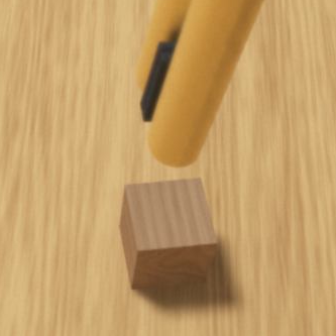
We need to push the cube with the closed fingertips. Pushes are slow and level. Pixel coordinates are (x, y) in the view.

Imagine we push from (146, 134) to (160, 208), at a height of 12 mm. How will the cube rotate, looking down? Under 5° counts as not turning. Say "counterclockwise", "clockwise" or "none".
none
